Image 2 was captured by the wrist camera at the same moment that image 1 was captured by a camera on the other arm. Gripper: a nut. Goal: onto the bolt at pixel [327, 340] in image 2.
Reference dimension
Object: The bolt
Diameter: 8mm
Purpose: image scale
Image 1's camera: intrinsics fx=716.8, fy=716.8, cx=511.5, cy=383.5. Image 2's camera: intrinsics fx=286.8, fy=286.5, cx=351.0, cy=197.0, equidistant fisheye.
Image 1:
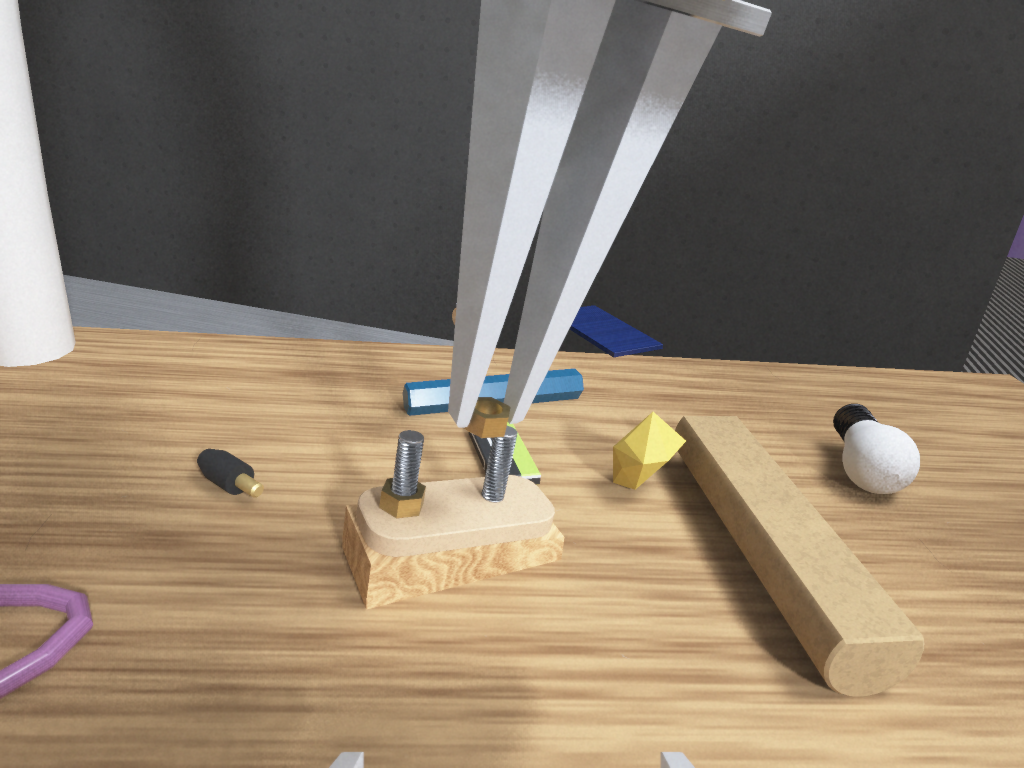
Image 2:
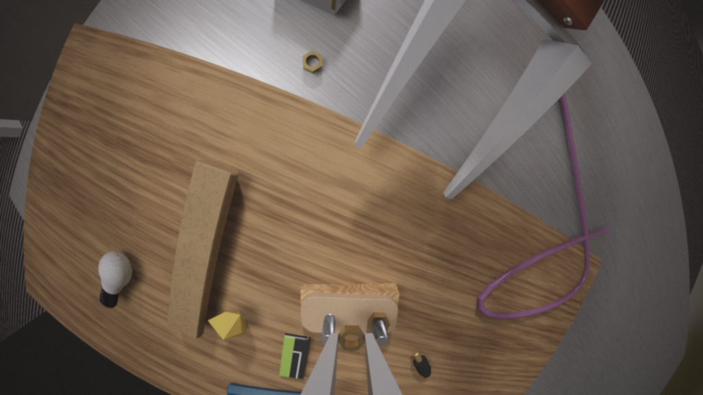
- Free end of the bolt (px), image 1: [506, 430]
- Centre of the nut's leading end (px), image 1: [484, 427]
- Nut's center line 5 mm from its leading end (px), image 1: [487, 412]
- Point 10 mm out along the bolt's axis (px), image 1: [511, 403]
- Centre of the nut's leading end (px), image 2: [351, 334]
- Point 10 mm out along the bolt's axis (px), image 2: [325, 350]
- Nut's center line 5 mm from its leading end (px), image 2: [351, 339]
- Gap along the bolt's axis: 7.9 mm
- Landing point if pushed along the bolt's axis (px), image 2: [351, 327]
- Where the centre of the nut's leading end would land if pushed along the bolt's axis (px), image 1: [480, 449]

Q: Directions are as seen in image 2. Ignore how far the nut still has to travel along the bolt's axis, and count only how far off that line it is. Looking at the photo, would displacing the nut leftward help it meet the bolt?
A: Yes

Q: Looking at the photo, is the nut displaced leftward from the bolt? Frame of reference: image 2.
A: No

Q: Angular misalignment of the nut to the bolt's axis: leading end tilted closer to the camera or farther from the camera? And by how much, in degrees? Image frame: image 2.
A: 2° farther

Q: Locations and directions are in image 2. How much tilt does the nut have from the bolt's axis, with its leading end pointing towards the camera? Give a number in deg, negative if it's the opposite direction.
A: -2

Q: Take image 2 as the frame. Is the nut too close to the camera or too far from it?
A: Too close
